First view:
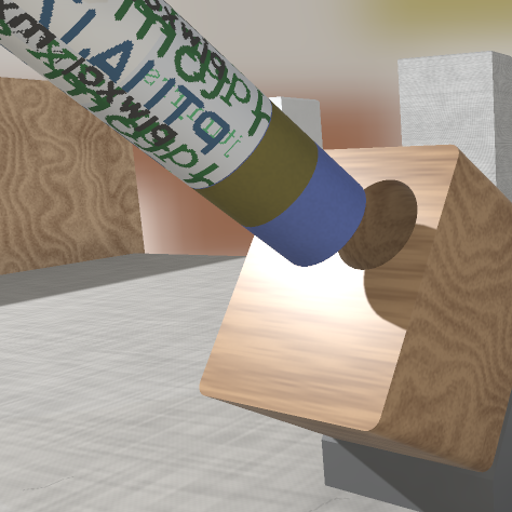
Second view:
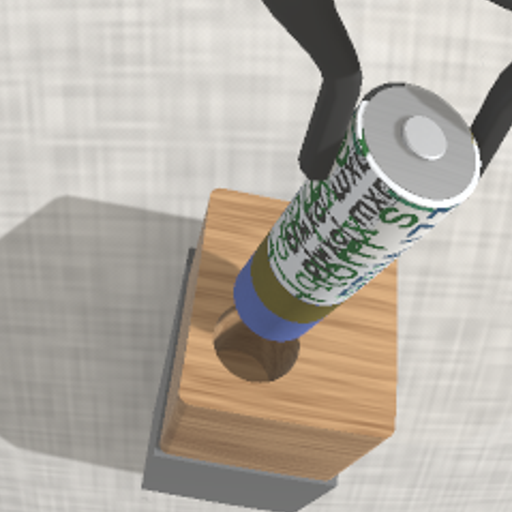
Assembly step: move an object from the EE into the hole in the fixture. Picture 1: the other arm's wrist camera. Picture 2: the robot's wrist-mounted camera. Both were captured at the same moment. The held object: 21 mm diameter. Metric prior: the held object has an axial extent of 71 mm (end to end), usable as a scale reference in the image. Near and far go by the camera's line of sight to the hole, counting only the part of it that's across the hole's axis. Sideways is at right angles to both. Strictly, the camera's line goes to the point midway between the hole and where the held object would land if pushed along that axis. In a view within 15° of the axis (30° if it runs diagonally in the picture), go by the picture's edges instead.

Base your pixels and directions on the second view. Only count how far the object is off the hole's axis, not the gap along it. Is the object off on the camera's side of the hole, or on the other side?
the other side
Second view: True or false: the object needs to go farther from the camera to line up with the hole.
False
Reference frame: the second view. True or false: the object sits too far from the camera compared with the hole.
True
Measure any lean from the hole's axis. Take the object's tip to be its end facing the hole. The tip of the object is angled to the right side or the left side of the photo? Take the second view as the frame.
It is angled to the left side.
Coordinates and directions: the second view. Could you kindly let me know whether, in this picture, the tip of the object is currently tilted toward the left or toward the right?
The tip is tilted toward the left.
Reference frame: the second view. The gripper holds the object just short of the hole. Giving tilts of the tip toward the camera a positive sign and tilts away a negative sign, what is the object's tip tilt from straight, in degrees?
-6°
